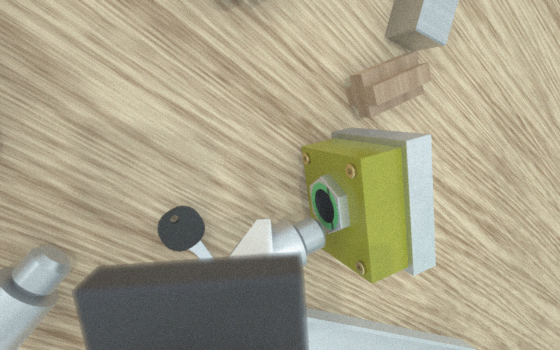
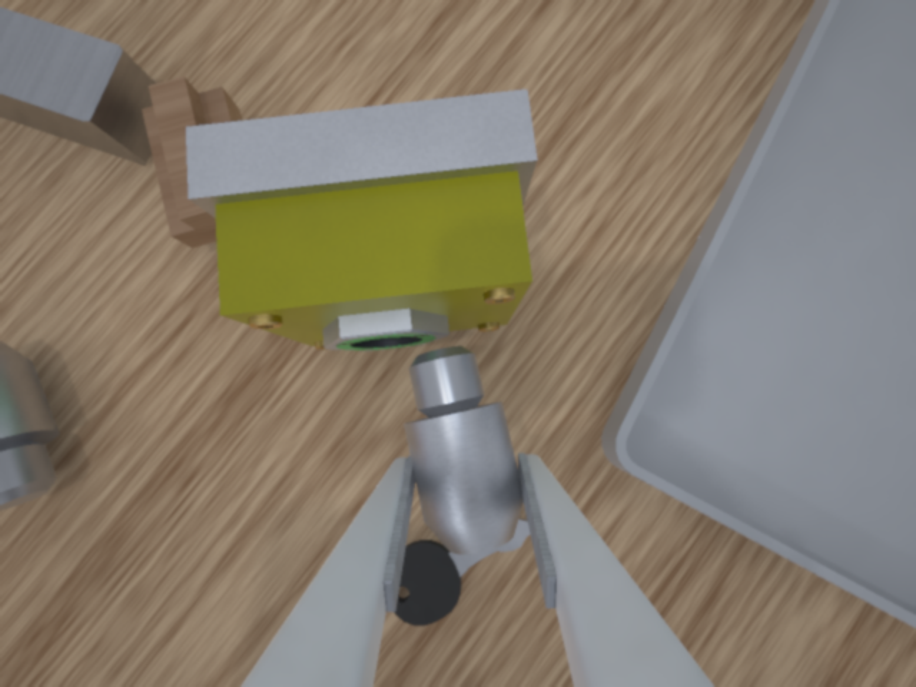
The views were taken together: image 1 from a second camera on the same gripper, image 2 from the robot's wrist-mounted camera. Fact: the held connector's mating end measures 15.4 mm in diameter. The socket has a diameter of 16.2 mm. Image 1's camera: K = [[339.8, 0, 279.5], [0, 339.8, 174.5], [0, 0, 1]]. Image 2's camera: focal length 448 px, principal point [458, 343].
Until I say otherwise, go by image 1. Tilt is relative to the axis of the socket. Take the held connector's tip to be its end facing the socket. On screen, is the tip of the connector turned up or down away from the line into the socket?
up

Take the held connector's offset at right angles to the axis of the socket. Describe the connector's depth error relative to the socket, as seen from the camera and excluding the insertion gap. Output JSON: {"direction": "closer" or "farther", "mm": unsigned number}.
{"direction": "farther", "mm": 6.5}

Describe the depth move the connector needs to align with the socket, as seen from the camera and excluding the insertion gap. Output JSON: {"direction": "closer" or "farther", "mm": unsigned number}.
{"direction": "closer", "mm": 6.5}

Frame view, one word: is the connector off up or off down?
down

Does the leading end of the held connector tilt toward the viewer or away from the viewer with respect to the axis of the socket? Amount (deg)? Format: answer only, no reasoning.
toward, 3.0°
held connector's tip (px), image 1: [319, 230]
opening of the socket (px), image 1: [324, 206]
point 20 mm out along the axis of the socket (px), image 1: [285, 218]
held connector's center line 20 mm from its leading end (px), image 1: [282, 248]
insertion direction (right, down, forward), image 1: [0.89, -0.24, 0.37]
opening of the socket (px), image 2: [386, 342]
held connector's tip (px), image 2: [439, 351]
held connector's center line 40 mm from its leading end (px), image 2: [479, 531]
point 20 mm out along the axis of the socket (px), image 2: [394, 432]
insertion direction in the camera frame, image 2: [-0.11, -0.99, 0.12]
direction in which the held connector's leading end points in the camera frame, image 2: [-0.22, -0.97, 0.12]
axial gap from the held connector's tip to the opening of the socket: 3.2 mm
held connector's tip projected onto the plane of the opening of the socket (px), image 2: [438, 337]
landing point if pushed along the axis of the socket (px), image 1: [325, 228]
